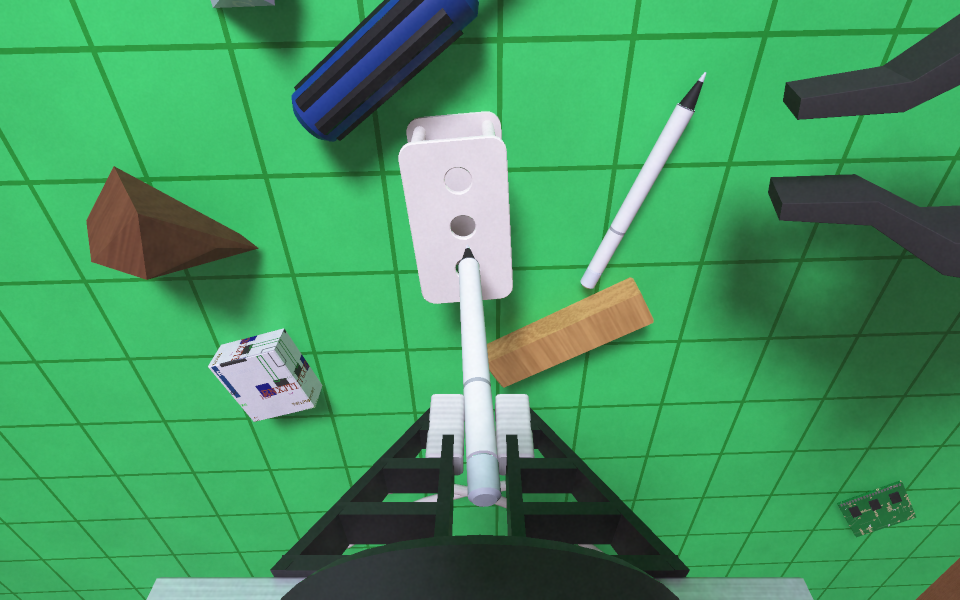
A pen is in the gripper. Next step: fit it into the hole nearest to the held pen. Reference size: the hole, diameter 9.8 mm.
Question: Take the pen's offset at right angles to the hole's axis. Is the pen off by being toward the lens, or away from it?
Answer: Away from the lens, 4.7 mm.
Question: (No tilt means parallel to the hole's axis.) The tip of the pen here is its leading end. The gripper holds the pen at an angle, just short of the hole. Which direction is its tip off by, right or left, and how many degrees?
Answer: Left, 2 degrees
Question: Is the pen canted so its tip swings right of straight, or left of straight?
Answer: Left
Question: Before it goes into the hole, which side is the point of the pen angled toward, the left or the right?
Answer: It's angled toward the left.
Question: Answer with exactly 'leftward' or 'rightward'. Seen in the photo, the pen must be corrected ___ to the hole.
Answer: leftward
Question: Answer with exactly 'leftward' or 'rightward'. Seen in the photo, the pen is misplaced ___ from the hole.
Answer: rightward
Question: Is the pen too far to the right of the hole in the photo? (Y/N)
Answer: Y
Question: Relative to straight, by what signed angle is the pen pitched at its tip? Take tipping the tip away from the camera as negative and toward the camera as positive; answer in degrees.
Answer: +4°
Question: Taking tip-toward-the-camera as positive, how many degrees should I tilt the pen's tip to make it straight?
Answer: -4 degrees
